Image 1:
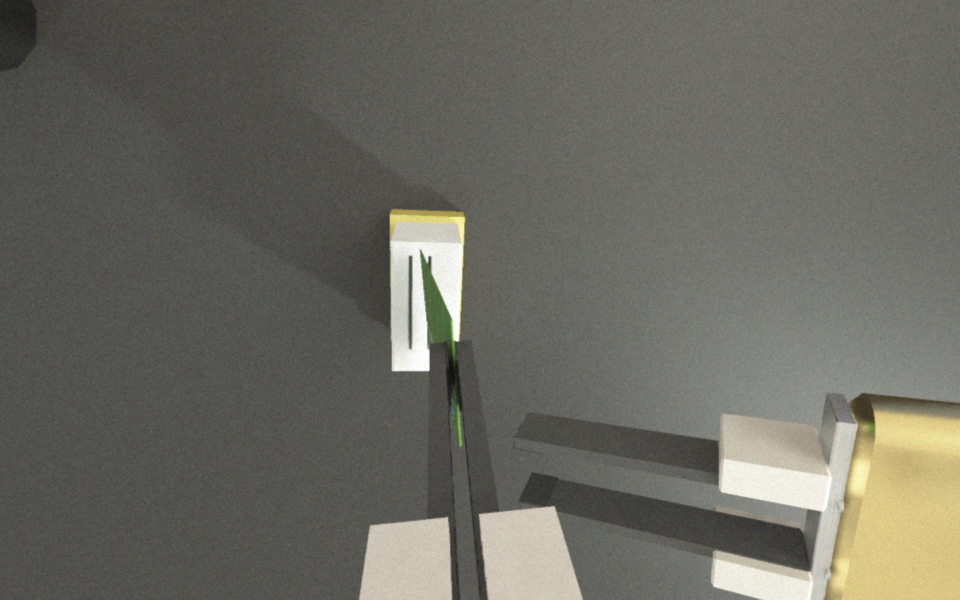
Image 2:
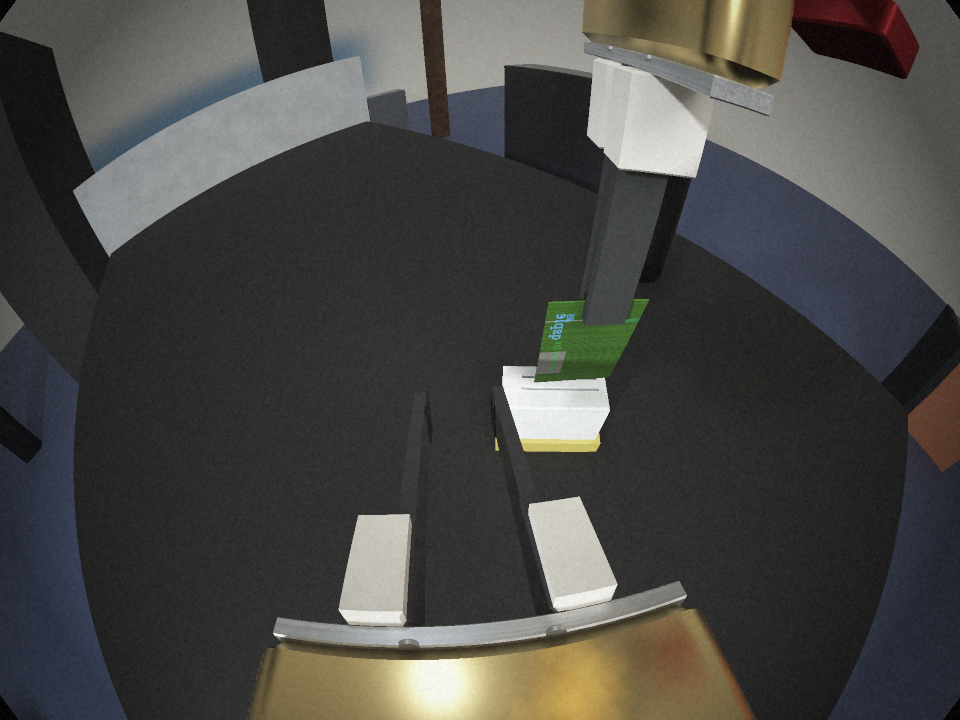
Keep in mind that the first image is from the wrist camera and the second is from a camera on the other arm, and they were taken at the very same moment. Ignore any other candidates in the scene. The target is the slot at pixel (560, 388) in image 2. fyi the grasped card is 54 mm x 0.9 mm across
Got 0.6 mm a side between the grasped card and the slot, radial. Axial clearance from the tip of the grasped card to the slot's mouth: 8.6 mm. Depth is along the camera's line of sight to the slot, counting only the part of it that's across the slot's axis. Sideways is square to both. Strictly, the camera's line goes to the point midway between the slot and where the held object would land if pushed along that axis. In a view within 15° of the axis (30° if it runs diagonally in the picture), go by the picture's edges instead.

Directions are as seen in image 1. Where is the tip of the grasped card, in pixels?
[424, 298]
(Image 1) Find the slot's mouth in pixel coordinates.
[428, 304]
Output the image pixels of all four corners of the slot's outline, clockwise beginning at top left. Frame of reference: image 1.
[427, 256], [431, 256], [429, 349], [426, 349]
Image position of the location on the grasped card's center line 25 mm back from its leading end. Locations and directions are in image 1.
[431, 318]
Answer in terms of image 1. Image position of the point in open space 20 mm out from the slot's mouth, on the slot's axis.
[428, 320]
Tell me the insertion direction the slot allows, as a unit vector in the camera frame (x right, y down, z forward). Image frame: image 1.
[-0.09, -0.38, 0.92]
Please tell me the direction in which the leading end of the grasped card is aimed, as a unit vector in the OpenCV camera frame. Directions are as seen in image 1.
[-0.23, -0.38, 0.90]
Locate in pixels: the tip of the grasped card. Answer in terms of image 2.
[572, 379]
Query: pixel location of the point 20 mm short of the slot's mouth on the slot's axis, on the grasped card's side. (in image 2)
[565, 371]
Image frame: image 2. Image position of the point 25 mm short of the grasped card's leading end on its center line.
[579, 361]
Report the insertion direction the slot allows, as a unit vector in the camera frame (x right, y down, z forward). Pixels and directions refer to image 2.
[0.03, 0.63, 0.78]
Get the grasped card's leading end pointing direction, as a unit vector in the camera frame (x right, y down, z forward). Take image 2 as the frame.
[0.04, 0.51, 0.86]
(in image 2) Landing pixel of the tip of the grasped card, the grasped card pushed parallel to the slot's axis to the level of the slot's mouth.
[570, 386]
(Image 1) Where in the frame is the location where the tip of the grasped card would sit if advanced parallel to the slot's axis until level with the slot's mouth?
[425, 292]
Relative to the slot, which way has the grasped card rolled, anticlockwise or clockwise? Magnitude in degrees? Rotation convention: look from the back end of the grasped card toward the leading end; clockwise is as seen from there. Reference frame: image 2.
6° anticlockwise
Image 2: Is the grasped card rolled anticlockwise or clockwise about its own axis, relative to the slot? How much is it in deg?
6° anticlockwise
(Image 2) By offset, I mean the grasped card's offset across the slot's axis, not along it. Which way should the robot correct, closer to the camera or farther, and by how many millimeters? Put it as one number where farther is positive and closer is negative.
-4.1 mm
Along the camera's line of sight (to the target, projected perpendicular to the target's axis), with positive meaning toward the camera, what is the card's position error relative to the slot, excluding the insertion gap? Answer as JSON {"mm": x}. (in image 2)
{"mm": -4.1}
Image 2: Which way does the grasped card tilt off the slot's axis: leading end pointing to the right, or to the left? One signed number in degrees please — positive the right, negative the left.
-2
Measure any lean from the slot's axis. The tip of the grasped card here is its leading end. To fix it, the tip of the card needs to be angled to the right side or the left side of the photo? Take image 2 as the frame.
It needs to be angled to the right side.
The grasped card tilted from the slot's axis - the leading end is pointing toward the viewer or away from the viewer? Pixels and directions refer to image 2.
away
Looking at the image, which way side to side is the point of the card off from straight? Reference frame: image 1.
Left
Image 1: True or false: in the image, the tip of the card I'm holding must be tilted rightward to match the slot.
True
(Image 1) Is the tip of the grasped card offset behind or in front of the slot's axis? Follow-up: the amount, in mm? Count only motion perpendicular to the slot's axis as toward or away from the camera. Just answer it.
7.0 mm in front
